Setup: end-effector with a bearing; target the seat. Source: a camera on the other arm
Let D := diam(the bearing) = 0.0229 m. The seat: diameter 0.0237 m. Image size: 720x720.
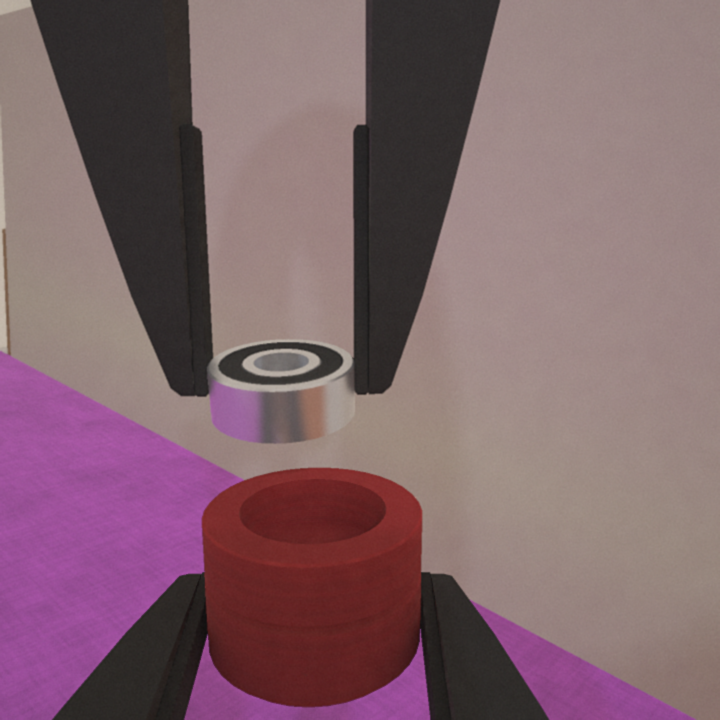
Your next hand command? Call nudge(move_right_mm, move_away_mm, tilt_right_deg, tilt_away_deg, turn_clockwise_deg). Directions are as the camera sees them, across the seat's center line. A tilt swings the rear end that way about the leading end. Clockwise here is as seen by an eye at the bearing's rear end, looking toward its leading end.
nudge(4.4, -3.1, 1, 7, 0)
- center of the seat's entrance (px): (313, 508)
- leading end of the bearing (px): (283, 410)
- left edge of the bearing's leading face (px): (211, 414)
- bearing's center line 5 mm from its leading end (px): (282, 382)
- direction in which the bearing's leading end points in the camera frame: [0.01, 0.94, 0.34]
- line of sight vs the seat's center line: 64.6°
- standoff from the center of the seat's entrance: 15.6 mm
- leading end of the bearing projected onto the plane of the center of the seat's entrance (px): (286, 501)
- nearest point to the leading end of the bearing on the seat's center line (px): (311, 416)
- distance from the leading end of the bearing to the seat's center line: 5.3 mm
